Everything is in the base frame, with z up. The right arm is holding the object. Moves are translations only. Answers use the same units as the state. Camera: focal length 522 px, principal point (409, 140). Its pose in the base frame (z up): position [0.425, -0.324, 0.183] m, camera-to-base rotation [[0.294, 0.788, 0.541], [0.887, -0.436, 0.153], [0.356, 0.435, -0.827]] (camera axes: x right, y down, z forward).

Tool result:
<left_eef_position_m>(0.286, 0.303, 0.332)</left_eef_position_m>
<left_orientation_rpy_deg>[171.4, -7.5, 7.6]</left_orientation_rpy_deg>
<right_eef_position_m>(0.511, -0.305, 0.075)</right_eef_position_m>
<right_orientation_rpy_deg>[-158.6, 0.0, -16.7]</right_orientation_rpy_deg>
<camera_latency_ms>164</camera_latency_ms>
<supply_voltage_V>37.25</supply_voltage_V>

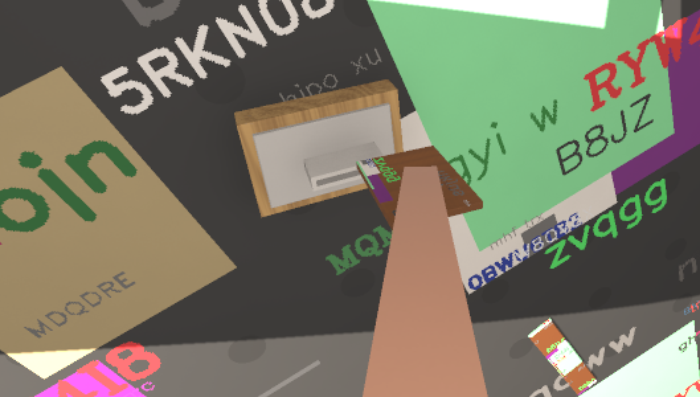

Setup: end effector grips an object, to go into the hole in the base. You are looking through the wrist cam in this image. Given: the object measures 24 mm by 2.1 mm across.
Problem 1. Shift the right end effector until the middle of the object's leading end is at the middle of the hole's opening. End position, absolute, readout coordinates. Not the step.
(0.529, -0.318, 0.046)
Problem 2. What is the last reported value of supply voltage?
37.25 V
